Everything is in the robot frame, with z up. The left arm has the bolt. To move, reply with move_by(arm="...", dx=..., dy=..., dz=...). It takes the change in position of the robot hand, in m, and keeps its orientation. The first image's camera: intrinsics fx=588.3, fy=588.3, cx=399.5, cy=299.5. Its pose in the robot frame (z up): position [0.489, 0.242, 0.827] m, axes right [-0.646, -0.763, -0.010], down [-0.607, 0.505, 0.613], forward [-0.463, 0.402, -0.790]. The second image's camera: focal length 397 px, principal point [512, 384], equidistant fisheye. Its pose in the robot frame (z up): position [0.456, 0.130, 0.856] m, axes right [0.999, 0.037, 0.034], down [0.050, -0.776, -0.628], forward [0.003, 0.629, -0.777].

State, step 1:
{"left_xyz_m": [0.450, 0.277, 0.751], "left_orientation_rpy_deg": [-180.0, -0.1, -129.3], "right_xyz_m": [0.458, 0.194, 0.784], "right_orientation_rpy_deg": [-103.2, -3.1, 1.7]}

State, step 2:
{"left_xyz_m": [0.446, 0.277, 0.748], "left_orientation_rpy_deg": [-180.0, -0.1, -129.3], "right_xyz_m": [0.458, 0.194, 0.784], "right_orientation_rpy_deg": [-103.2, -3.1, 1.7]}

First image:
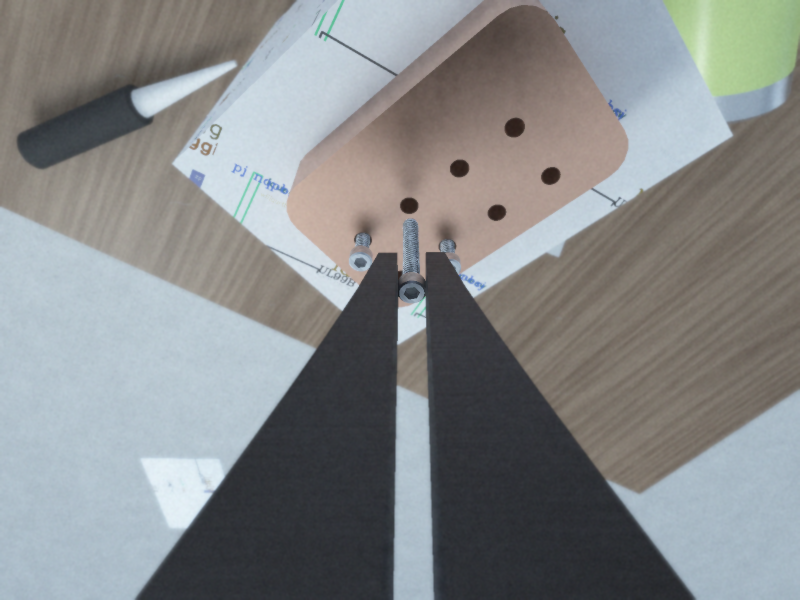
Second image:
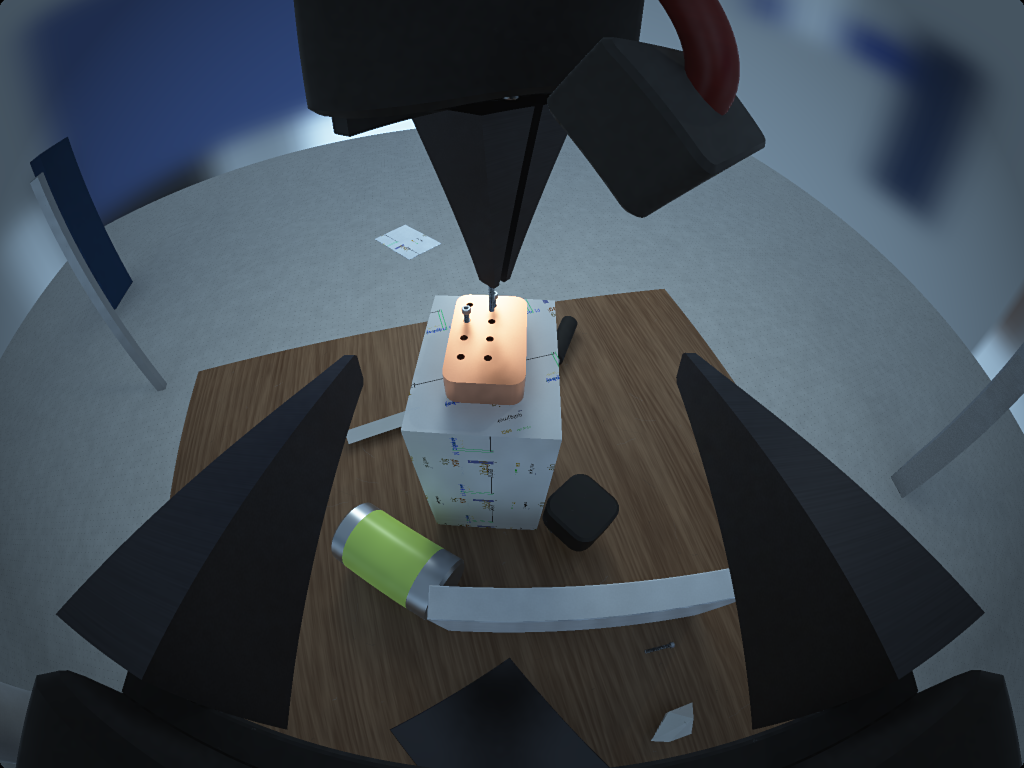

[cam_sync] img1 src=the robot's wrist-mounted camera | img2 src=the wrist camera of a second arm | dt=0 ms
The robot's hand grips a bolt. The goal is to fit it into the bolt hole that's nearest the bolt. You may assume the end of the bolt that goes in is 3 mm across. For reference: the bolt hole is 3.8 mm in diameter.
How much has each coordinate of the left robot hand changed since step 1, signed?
[-0.004, 0.000, -0.003]
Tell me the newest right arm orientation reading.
[-103.2, -3.1, 1.7]
